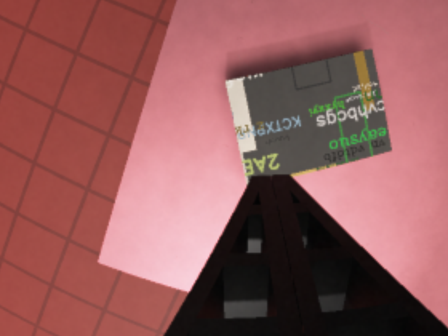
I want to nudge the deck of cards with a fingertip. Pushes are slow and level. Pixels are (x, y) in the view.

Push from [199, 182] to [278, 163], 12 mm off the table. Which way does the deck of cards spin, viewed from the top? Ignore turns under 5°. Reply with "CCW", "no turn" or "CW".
CCW
